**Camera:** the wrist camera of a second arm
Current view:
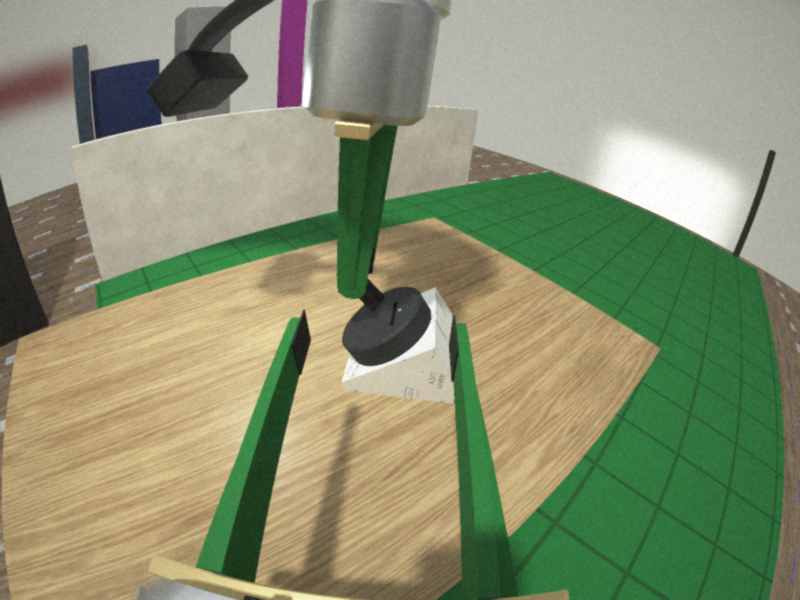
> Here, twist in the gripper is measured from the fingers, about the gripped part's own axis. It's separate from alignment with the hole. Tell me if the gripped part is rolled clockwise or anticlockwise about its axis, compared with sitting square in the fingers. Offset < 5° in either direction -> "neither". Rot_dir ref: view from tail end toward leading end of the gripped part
neither
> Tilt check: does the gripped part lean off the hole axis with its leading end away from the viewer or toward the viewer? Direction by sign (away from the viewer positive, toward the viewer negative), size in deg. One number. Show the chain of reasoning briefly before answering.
If it were straight, the gripped part would be seen about 65° from end-on
It's seen about 86° from end-on
Its tail end leans 86 - 65 = 21° away from the viewer, so its leading end points toward the viewer
Final answer: -21
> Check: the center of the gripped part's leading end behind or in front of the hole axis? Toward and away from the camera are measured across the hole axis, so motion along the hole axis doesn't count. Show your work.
Leading end at (379, 304), hole at (393, 312)
Gap along the axis ≈ 3.3 mm
Pushed straight in, it lands at (382, 308)
Its miss has a component of 10.4 px away from the viewer
Scale that way ≈ 0.72 px/mm
Offset = 10.4 / 0.72 = 14.4 mm
Final answer: Behind
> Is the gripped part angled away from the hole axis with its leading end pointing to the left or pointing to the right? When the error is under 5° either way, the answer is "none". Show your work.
Leading end at (379, 304)
10 mm back along its center line: (368, 293)
If it were straight, that would be at (370, 292)
The difference has a component of 2.3 px to the left
At about 1.6 px/mm, that's 2.3 / 1.6 = 1.4 mm
Its tail end leans asin(1.4 / 10) = 8° that way, so its leading end points to the right
Final answer: Right
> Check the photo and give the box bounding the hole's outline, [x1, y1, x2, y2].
[389, 300, 397, 326]
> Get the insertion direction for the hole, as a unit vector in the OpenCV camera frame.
[0.50, 0.74, 0.44]
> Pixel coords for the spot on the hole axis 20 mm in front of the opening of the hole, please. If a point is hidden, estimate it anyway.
(375, 287)
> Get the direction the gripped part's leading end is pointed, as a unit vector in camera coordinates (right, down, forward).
[0.68, 0.72, 0.11]
